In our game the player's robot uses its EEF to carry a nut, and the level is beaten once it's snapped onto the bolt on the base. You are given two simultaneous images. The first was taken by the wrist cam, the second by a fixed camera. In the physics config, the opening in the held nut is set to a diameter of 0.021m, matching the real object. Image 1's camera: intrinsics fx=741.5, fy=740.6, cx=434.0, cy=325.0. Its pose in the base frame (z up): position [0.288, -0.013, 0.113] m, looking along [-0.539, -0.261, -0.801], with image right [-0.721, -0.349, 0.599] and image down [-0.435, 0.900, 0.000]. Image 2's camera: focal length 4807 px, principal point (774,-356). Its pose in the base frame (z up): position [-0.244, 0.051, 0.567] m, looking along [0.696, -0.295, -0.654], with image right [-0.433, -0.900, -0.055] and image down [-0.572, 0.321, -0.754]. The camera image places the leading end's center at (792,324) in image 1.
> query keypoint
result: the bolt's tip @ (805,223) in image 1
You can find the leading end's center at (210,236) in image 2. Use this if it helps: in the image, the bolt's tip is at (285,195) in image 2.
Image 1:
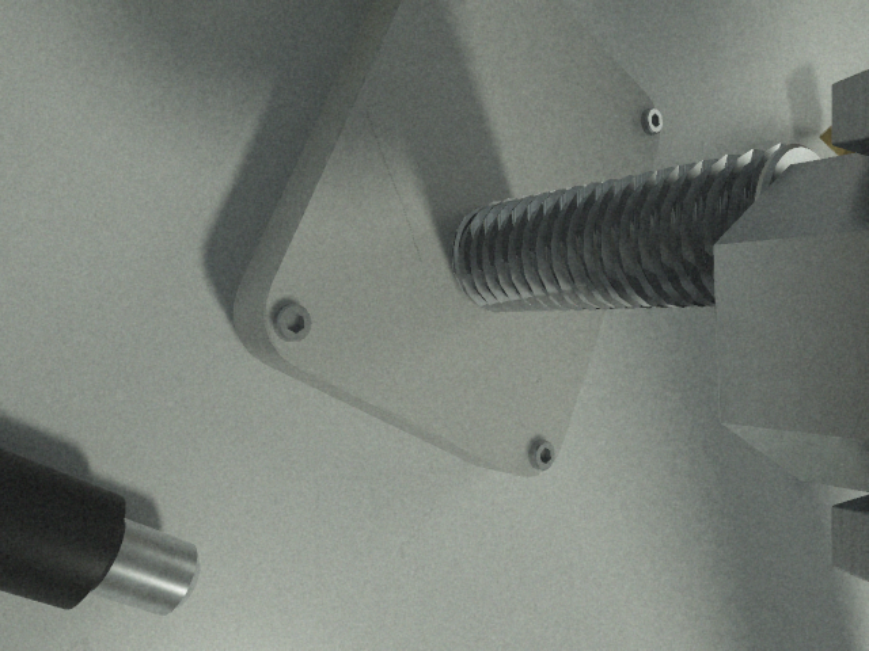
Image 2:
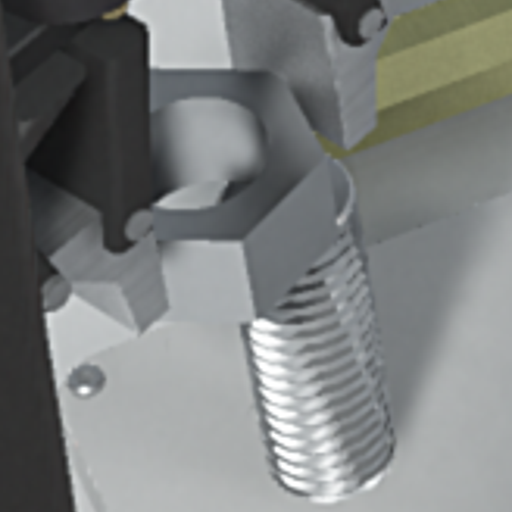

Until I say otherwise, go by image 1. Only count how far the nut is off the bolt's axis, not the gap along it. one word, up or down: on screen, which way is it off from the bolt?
down
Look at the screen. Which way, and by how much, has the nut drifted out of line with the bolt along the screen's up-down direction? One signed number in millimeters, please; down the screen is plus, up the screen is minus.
+11.8 mm
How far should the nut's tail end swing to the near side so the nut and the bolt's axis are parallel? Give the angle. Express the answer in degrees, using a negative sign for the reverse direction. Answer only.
0
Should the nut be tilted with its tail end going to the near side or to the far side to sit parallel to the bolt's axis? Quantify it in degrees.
0°
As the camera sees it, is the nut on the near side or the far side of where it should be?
the near side
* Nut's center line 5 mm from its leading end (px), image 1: (837,324)
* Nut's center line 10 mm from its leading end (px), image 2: (200,187)
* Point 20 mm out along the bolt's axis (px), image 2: (268,96)
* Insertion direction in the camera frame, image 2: [0.05, 0.75, 0.65]
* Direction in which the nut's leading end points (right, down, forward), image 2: [0.05, 0.75, 0.65]
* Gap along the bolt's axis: 0.2 mm
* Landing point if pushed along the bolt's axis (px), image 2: (210,237)
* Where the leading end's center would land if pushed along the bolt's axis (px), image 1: (791,324)
